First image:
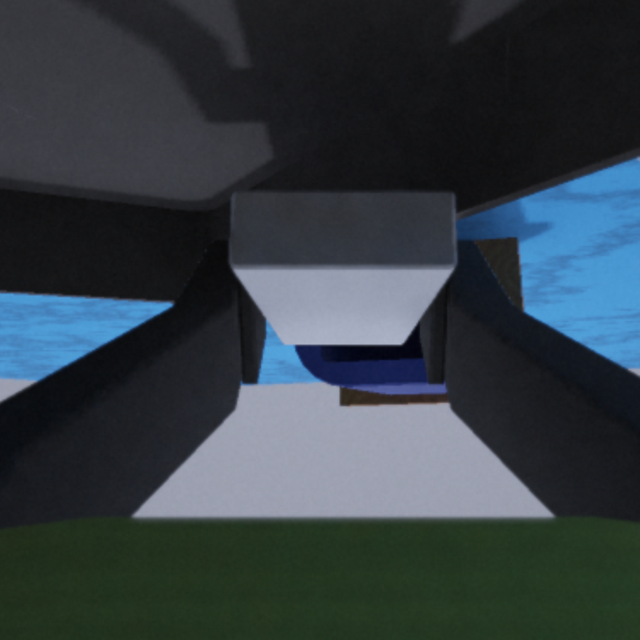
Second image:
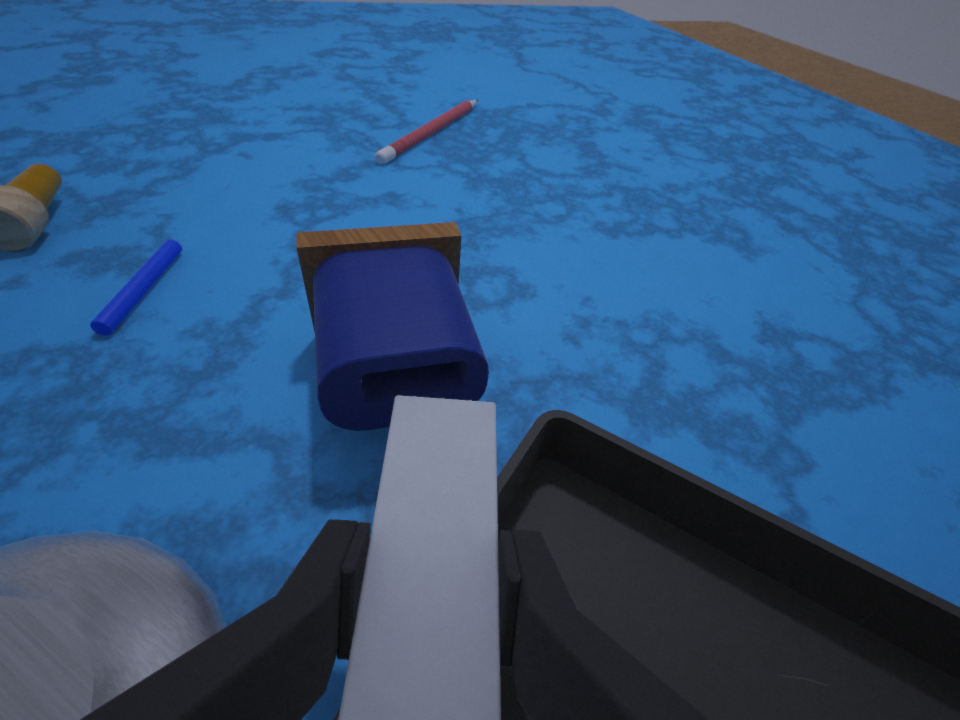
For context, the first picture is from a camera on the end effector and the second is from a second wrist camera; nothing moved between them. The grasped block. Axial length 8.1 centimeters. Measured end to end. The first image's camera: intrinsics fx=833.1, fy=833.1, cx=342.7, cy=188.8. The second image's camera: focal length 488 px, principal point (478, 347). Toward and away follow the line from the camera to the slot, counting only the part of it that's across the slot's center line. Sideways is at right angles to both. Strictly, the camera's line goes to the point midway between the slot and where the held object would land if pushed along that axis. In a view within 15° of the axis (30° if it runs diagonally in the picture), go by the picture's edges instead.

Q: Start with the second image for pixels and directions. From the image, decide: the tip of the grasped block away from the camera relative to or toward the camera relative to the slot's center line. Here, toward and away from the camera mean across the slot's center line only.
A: Away

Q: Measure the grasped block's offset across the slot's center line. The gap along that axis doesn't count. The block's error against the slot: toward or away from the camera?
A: Away

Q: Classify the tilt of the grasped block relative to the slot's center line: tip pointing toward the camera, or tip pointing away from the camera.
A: Away

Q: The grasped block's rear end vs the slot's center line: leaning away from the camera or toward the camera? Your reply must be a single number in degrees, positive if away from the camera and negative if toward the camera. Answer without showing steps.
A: -2.5

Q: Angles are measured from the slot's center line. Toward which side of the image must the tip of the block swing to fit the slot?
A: Left

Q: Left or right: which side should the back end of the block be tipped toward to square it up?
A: Right
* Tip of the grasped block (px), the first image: (343, 322)
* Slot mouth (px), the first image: (381, 333)
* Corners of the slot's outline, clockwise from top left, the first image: (319, 310), (443, 303), (446, 357), (320, 363)
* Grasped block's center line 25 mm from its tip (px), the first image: (343, 304)
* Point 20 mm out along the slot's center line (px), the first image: (357, 322)
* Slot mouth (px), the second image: (415, 382)
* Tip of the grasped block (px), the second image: (445, 409)
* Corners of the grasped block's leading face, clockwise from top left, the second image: (395, 394), (496, 401), (492, 423), (395, 416)
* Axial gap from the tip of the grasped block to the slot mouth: 8.9 mm
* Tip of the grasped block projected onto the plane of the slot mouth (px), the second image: (437, 382)
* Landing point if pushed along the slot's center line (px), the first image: (354, 327)
